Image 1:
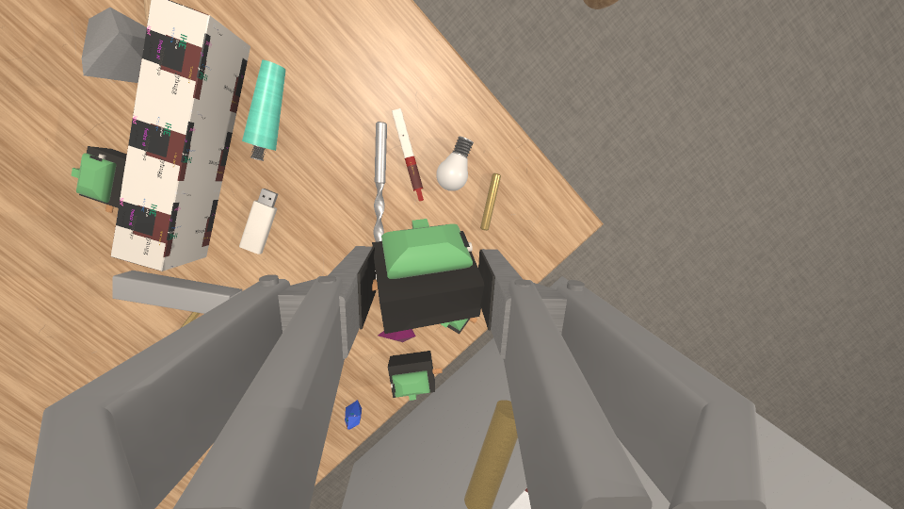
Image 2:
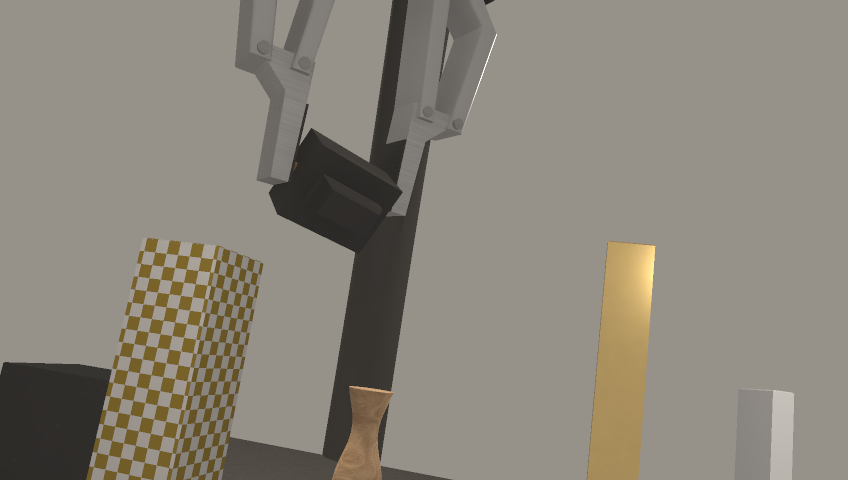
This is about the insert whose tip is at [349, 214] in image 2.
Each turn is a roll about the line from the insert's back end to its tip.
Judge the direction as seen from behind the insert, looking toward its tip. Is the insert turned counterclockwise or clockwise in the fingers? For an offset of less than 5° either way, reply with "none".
counterclockwise
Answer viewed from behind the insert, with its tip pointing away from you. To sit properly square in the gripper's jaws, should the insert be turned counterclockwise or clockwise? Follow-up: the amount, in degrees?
12° clockwise
